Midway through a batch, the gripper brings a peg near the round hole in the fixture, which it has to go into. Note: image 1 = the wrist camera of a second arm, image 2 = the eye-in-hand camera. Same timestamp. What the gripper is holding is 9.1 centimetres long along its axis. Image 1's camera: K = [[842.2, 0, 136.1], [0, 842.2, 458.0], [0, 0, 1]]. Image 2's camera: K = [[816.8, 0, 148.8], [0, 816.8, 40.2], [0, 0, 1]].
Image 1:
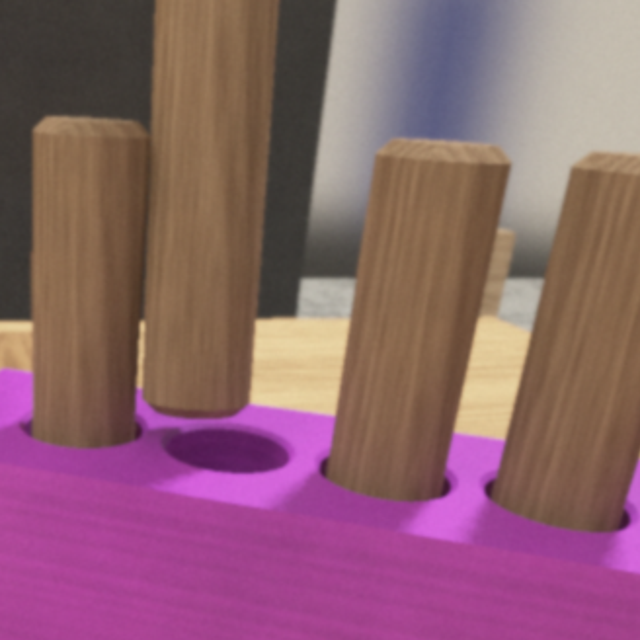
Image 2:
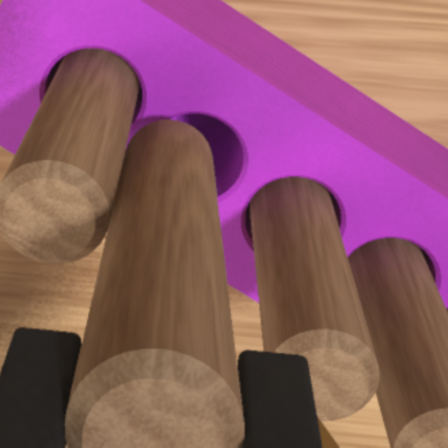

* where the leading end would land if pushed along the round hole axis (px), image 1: [192, 441]
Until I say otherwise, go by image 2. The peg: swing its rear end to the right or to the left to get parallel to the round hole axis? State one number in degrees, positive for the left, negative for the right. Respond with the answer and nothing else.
1
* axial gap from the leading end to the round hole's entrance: 6 mm
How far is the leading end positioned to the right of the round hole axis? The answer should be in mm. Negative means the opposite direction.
-6
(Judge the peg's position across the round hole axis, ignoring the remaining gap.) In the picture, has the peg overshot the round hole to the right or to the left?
It has overshot to the left.
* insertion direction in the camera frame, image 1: [-0.05, 0.92, 0.40]
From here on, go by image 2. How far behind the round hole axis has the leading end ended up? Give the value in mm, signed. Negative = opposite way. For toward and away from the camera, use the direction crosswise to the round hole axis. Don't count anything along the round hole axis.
-3
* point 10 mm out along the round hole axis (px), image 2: [194, 182]
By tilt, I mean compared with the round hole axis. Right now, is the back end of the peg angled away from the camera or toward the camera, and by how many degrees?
Toward the camera, 9 degrees
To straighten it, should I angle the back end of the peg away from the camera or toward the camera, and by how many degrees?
Away from the camera, 9 degrees
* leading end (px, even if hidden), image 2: [168, 159]
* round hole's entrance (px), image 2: [194, 160]
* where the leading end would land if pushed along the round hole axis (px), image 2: [169, 147]
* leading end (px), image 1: [195, 410]
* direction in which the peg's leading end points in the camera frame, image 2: [0.04, -0.17, 0.98]
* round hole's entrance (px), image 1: [227, 446]
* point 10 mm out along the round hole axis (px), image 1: [233, 390]
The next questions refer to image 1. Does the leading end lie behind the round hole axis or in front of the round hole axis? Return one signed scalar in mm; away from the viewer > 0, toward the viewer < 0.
0
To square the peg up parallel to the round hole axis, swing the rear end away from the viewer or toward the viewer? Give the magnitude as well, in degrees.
toward, 8 deg
